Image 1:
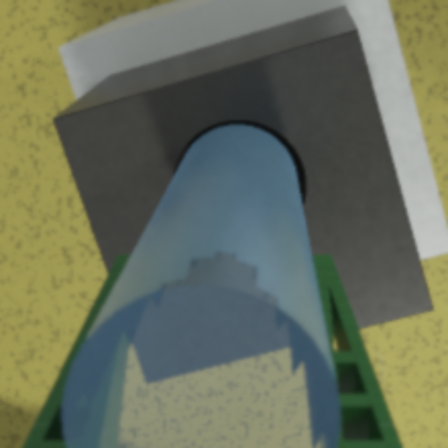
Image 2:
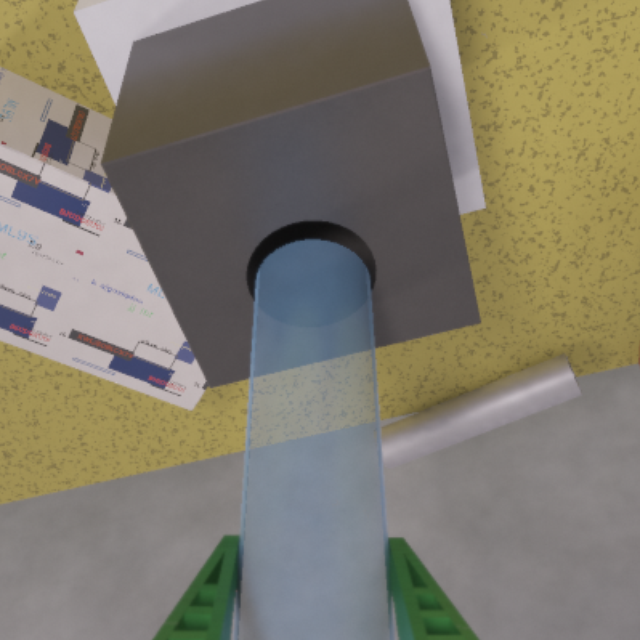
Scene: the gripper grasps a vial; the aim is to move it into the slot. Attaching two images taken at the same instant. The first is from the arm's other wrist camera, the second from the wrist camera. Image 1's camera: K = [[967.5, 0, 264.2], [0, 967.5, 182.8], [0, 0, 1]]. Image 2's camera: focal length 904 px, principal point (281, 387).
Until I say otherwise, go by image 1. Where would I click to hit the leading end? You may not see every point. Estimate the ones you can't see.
(237, 183)

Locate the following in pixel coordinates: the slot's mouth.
(239, 185)

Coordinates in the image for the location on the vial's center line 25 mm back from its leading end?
(234, 205)

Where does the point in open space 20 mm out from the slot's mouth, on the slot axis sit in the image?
(233, 210)

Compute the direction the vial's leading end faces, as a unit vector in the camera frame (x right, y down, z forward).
[0.00, -0.18, 0.98]

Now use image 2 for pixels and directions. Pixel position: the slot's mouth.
(311, 276)

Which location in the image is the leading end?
(312, 282)

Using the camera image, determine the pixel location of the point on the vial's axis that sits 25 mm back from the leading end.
(313, 357)

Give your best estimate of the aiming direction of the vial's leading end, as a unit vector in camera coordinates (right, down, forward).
[0.02, -0.73, 0.68]

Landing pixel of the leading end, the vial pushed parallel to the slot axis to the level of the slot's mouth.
(312, 279)

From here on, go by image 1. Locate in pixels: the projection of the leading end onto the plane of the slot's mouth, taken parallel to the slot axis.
(238, 182)

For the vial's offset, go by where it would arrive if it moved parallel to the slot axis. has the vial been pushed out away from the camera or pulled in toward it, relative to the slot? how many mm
pulled in toward the camera, 1 mm

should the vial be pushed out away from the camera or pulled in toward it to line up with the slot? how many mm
pushed out away from the camera, 1 mm

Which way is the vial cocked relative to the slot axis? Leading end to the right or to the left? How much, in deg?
1° left

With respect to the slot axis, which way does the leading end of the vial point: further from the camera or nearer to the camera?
Further

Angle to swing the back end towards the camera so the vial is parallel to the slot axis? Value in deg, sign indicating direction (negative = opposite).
-5

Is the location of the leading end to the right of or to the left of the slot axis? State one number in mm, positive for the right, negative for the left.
-1

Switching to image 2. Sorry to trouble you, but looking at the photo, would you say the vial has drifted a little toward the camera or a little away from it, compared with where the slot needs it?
away
